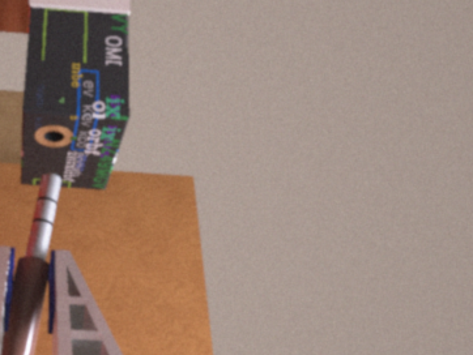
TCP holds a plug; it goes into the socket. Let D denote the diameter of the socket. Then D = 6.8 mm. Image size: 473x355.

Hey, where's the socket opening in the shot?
(54, 136)

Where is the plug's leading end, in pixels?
(52, 176)

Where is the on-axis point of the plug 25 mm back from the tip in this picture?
(37, 247)

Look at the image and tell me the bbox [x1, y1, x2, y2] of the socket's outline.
[43, 130, 64, 142]

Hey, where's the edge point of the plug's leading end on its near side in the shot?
(52, 173)

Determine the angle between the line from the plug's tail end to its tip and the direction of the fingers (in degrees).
37 deg

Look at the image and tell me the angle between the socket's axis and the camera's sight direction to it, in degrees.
57 deg

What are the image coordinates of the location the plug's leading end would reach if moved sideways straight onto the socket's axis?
(52, 170)

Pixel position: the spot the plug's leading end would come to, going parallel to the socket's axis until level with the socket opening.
(53, 143)

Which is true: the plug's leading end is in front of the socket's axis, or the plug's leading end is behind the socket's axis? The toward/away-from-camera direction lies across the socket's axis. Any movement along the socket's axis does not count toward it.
Behind

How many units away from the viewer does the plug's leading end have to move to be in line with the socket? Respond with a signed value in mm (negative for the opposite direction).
-4.1

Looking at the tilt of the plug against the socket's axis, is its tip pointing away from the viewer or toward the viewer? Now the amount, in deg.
0 deg

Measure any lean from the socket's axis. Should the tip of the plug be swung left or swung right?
It should be swung left.
